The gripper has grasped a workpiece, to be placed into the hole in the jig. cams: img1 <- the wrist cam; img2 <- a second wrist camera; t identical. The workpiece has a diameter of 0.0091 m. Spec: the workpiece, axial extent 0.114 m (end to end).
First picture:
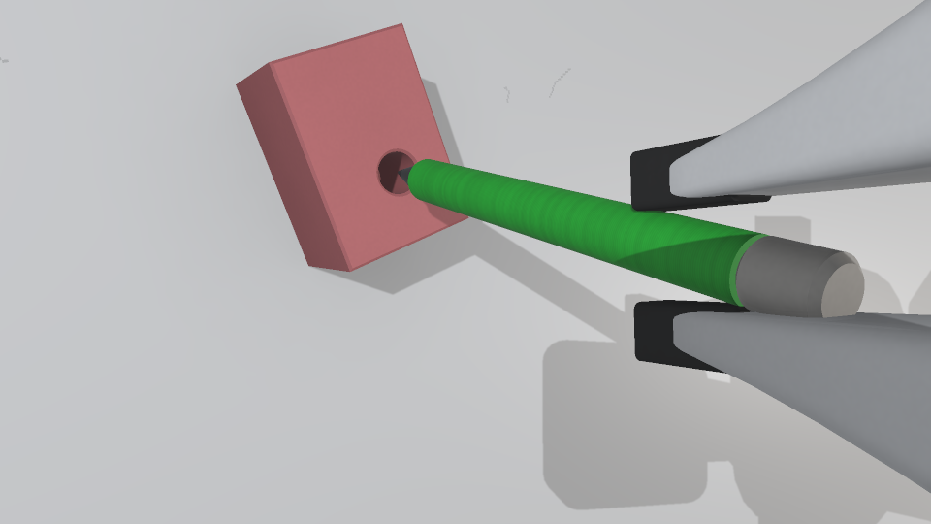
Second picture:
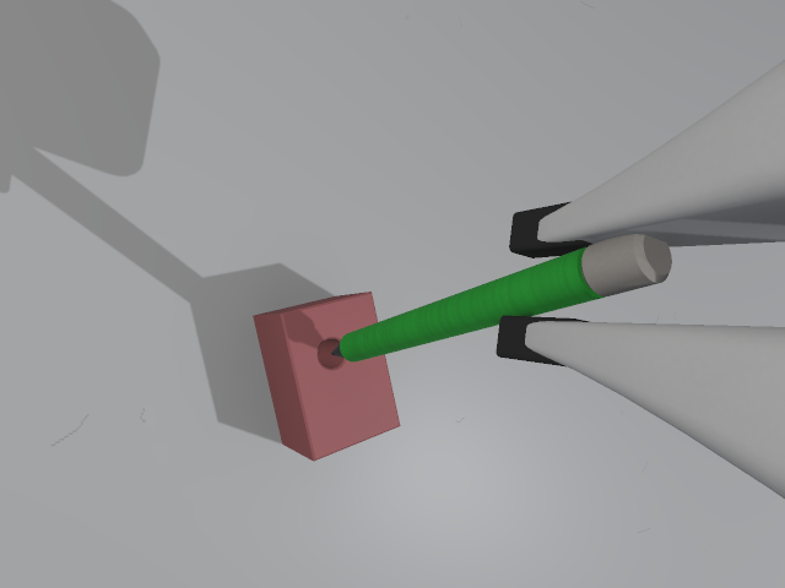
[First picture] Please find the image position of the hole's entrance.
(398, 172)
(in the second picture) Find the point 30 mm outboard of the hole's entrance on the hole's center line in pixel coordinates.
(377, 357)
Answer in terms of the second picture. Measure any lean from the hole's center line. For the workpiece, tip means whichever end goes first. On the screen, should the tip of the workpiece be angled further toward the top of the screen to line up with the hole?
Yes
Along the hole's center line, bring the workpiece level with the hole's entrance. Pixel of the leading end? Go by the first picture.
(399, 172)
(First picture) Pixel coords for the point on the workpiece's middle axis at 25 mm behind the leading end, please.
(450, 186)
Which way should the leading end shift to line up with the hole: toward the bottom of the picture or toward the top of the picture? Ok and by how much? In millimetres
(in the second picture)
0.0 mm
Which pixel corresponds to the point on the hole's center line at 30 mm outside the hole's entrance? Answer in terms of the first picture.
(462, 163)
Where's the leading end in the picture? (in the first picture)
(399, 172)
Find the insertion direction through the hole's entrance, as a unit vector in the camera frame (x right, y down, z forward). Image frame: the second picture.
[-0.51, 0.06, 0.86]
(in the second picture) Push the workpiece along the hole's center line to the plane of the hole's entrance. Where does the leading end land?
(332, 353)
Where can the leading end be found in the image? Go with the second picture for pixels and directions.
(332, 353)
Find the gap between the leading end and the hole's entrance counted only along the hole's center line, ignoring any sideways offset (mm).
0.2
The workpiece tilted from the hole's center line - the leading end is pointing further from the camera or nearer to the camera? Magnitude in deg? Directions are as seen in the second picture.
0.4 degrees nearer
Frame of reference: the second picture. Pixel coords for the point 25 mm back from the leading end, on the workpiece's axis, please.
(370, 341)
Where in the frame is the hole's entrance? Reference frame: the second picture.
(332, 353)
